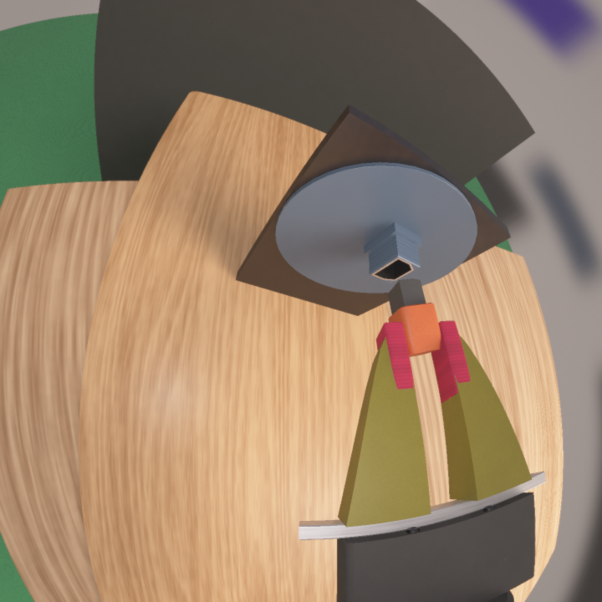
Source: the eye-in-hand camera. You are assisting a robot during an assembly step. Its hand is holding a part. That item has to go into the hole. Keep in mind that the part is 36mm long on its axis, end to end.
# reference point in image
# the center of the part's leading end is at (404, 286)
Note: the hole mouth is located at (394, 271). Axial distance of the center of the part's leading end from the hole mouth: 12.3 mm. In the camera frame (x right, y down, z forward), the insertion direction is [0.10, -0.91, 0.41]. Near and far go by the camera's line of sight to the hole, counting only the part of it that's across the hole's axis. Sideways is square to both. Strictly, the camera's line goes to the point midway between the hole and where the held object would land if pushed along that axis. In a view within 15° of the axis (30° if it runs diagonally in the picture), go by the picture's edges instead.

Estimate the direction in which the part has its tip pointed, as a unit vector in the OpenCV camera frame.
[-0.11, -0.94, 0.31]

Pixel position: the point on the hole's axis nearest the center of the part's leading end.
(395, 290)

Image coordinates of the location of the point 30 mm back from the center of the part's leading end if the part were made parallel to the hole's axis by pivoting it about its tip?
(407, 341)

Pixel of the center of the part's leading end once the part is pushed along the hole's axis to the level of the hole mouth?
(402, 265)

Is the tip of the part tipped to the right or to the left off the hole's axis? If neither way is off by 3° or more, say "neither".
Left

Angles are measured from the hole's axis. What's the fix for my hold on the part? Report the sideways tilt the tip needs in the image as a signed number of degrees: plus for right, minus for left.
9°

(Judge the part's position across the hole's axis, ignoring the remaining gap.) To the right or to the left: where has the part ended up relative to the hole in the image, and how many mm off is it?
To the right, 4.7 mm

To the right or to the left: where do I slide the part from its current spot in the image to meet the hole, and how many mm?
To the left, 4.7 mm

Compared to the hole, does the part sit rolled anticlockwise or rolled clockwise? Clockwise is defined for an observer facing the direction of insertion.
Anticlockwise

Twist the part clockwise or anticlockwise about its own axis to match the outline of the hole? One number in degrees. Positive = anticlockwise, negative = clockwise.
-27

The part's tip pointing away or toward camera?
toward

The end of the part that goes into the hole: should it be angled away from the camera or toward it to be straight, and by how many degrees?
Away from the camera, 10°

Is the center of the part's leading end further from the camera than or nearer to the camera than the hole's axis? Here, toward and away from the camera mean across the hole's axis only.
Nearer

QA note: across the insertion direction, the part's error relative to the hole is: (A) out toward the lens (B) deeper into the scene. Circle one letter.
A
